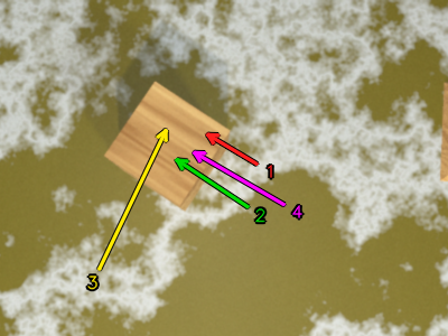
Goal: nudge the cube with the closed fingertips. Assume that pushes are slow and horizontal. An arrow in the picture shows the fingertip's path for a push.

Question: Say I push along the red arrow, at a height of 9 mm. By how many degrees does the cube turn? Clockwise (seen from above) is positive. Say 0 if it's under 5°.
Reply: -21
